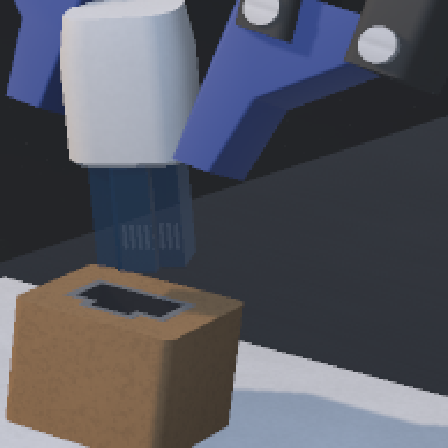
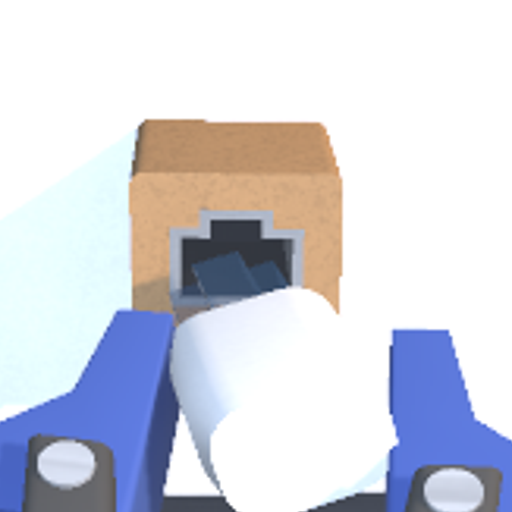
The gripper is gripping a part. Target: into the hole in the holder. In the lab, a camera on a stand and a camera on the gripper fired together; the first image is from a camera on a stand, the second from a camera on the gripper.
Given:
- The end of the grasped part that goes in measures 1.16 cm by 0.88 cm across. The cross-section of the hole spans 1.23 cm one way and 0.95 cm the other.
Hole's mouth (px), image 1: (130, 300)
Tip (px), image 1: (146, 260)
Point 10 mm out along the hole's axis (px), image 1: (137, 230)
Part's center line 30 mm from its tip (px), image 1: (126, 45)
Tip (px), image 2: (228, 303)
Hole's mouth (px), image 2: (236, 267)
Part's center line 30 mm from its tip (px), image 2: (291, 423)
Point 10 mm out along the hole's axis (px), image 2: (239, 309)
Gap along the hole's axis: 6 mm
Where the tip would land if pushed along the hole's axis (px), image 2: (227, 280)
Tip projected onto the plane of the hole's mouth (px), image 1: (142, 299)
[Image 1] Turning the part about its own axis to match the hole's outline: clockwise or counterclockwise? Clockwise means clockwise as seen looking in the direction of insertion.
Clockwise
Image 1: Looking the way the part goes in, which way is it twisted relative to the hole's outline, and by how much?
Counterclockwise, 15°
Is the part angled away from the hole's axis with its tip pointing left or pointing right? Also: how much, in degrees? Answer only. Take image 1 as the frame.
Right, 11°
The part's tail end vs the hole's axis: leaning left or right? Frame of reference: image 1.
Left
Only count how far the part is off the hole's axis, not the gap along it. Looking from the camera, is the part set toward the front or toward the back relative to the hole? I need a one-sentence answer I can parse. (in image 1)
It is set toward the back.
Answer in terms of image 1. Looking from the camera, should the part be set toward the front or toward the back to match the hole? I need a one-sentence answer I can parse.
It should be set toward the front.
